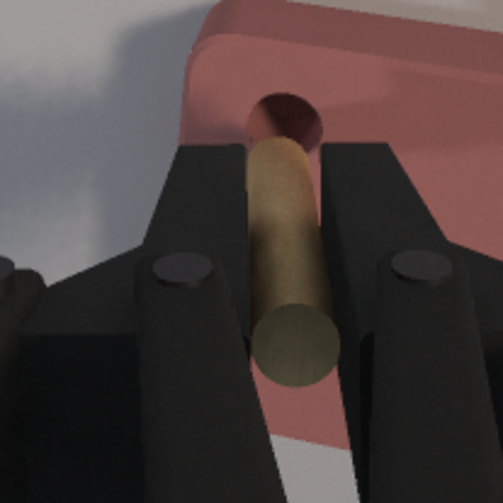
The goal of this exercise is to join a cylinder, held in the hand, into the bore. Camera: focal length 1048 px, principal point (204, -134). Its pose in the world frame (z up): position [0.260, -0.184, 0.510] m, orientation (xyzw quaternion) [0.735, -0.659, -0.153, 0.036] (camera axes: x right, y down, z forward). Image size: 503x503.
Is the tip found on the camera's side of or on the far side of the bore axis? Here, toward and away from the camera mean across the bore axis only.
far side
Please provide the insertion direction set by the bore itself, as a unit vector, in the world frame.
[0.00, 0.00, -1.00]
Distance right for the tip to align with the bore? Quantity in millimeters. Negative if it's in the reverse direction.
-0.3
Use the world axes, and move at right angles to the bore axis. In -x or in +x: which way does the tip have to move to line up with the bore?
+x
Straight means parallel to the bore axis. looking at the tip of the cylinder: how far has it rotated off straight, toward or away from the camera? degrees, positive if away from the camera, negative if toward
+10°
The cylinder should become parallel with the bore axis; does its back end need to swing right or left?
left
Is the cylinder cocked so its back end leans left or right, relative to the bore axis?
right
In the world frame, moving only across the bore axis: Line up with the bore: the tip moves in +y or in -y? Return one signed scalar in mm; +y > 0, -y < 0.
0.2
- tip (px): (277, 167)
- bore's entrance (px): (284, 127)
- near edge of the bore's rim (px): (290, 95)
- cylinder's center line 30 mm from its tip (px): (290, 291)
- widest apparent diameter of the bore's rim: 73 px
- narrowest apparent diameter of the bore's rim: 64 px
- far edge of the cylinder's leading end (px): (272, 196)
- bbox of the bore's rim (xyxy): [248, 94, 320, 160]
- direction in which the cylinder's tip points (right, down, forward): [0.03, -0.12, 0.99]
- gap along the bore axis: 7.9 mm
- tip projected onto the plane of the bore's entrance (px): (284, 135)
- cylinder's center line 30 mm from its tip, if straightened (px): (244, 328)
